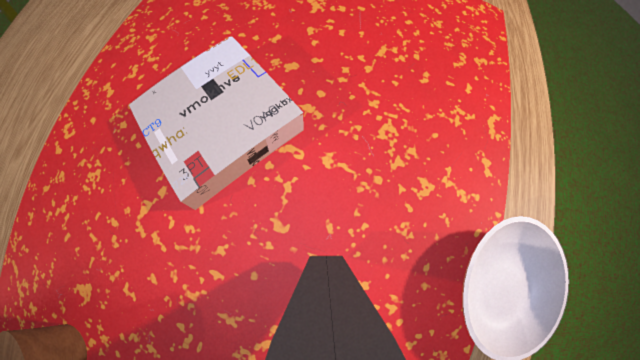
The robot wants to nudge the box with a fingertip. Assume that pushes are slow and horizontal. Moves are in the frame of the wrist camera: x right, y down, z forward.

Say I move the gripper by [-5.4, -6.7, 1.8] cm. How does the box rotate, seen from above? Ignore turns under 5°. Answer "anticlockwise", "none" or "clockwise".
none

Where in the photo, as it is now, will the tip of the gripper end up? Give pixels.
[232, 137]

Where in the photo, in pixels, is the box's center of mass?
[211, 115]
